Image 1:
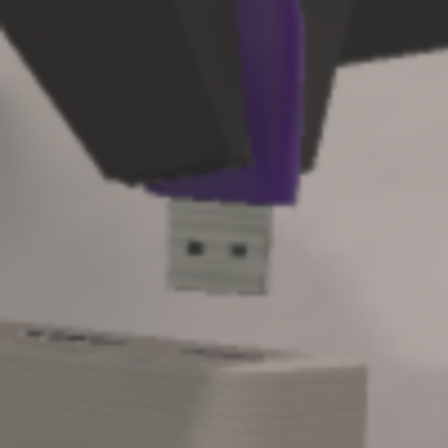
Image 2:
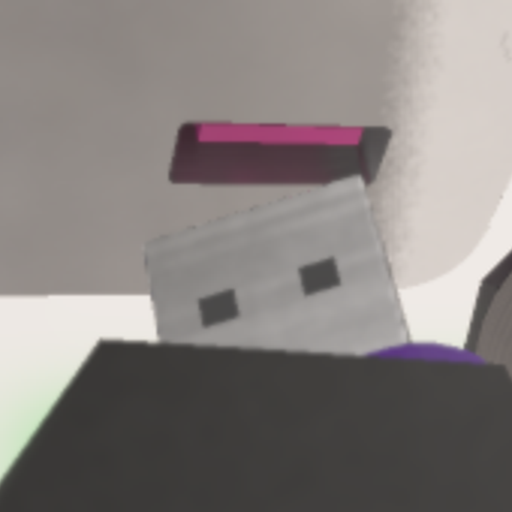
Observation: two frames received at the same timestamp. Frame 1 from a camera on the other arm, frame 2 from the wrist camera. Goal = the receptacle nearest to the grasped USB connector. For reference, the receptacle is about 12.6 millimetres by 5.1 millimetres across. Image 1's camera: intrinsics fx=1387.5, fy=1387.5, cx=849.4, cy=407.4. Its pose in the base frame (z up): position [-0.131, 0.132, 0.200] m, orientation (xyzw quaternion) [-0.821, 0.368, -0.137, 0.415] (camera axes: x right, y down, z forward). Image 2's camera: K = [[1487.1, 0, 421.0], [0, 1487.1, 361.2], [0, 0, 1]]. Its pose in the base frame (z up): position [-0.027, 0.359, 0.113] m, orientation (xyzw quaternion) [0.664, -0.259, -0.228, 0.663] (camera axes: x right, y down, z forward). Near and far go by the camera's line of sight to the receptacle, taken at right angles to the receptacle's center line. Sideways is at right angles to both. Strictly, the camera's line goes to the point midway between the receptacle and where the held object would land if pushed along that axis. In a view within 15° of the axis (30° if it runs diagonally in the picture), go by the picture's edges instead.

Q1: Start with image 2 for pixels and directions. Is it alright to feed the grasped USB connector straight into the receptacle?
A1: Not yet. Twist the grasped USB connector 28° clockwise, as seen from its tail end. Move the grasped USB connector 0.20 cm right and 0.36 cm away from the camera. Then slide it straight in.

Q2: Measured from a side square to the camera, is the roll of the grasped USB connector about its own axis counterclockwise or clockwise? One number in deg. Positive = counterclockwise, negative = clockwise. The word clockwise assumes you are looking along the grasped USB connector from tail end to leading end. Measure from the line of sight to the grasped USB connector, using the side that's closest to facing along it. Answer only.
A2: 8

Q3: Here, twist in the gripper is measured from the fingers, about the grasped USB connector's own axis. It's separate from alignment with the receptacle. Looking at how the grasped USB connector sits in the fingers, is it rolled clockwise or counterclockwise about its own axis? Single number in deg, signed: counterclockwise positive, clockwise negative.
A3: 17
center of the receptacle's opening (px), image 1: [223, 354]
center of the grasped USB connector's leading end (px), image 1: [219, 292]
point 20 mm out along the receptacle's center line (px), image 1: [228, 200]
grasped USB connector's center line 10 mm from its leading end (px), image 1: [221, 216]
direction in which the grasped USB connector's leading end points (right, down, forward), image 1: [-0.08, 0.99, 0.10]
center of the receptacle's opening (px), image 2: [281, 155]
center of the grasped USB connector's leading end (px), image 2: [261, 230]
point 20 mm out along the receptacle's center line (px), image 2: [353, 446]
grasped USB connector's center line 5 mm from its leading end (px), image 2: [278, 305]
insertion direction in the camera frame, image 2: [-0.23, -0.81, 0.53]
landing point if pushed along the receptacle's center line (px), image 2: [236, 122]
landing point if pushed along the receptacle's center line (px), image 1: [217, 351]
